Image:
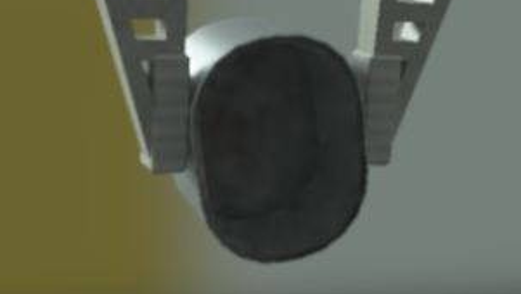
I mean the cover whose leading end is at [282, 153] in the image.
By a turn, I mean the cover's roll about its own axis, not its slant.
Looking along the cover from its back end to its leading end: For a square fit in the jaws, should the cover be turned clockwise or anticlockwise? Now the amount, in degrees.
11 degrees anticlockwise
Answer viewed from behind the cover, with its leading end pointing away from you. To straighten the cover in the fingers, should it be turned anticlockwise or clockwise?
anticlockwise
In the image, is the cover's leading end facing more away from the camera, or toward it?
toward
